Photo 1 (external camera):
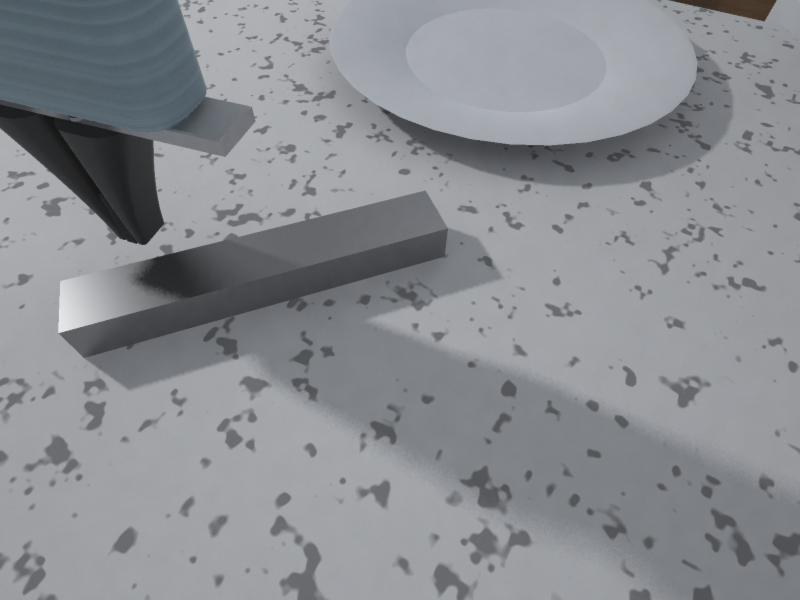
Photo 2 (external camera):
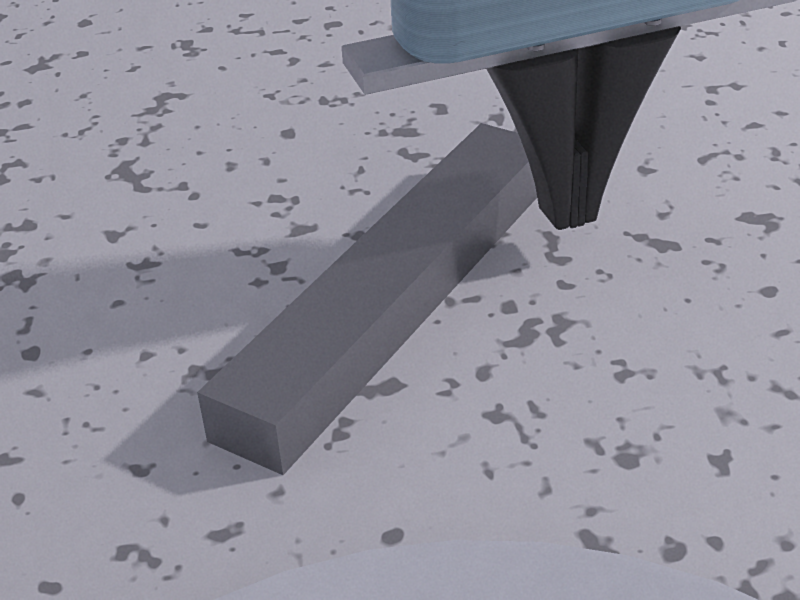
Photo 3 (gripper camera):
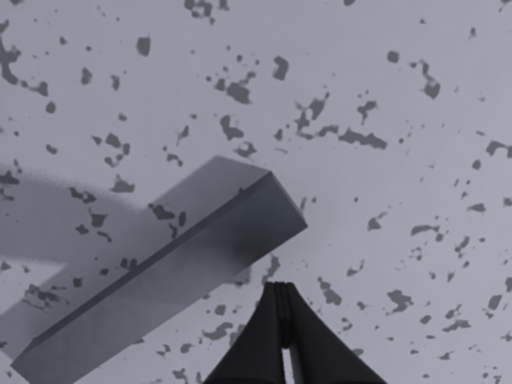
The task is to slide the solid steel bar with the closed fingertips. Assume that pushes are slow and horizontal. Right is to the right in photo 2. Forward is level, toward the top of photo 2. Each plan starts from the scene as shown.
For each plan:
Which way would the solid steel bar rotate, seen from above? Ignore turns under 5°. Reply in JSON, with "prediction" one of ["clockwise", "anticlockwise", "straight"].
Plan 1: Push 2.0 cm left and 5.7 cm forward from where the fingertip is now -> {"prediction": "anticlockwise"}
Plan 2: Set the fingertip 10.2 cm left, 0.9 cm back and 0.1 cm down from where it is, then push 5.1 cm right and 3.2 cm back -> {"prediction": "anticlockwise"}
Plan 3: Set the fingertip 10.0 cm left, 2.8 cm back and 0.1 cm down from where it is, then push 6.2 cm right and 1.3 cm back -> {"prediction": "anticlockwise"}
